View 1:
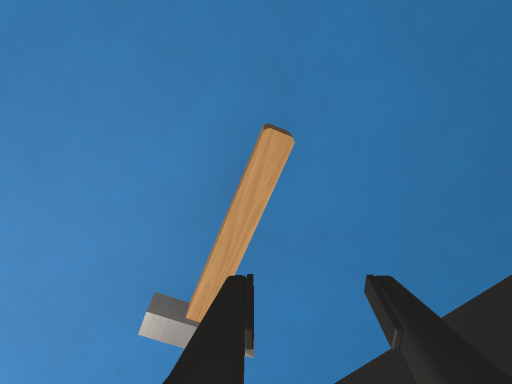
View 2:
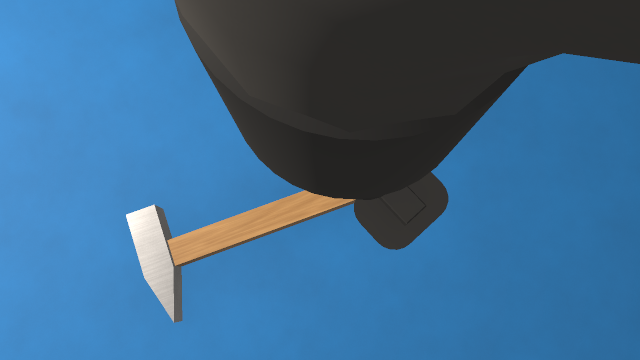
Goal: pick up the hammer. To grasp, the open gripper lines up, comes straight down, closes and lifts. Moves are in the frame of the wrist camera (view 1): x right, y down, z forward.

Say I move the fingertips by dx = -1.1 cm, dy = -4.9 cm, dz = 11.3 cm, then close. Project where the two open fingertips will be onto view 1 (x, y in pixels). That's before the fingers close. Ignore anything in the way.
(238, 162) and (293, 162)

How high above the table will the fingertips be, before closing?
0.6 cm

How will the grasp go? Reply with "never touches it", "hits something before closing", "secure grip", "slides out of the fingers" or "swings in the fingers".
swings in the fingers

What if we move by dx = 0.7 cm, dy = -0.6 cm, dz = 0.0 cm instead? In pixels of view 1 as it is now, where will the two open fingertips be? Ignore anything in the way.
(274, 263) and (385, 264)

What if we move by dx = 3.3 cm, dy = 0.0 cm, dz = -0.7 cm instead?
(361, 288) and (479, 288)

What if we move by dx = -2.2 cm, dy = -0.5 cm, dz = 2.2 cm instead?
(197, 255) and (290, 255)

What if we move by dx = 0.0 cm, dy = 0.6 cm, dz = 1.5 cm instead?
(253, 287) and (351, 287)

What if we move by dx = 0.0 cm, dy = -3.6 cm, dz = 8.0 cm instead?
(254, 179) and (319, 179)
